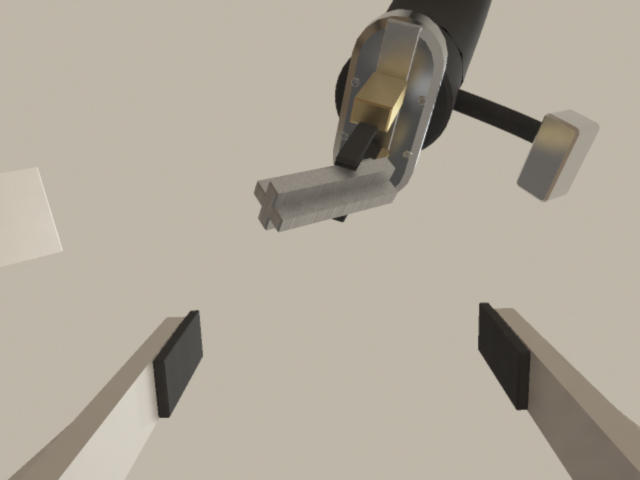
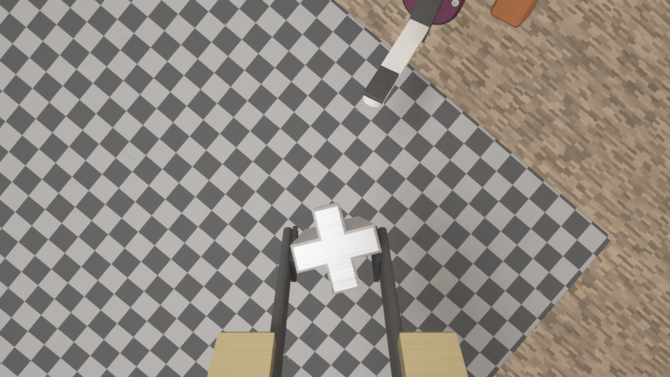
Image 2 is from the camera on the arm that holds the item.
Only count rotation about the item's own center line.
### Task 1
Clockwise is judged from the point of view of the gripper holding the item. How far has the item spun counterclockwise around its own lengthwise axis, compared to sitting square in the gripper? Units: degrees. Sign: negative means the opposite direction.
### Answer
14

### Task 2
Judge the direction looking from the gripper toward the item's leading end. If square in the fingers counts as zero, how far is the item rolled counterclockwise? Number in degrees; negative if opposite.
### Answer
14

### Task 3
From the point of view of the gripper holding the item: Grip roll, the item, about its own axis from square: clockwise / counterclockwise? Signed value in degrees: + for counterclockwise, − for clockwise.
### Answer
14

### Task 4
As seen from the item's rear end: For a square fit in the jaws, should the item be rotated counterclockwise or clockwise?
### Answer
Clockwise
